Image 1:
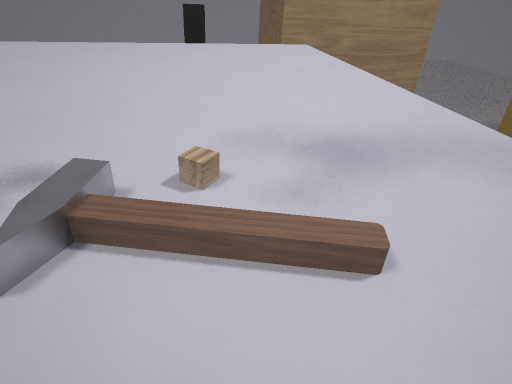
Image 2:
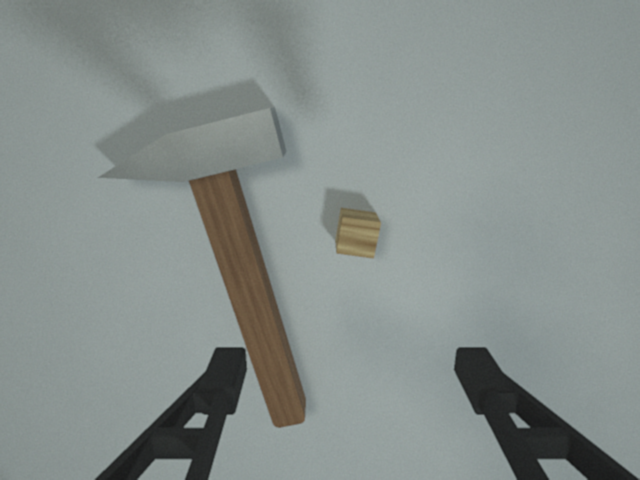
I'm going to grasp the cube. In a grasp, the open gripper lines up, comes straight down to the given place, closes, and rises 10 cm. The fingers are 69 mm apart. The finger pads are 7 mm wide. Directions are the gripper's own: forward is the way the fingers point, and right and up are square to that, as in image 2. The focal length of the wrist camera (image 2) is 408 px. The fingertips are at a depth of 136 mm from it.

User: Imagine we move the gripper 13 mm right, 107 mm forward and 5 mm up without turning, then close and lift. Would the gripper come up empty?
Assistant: Yes
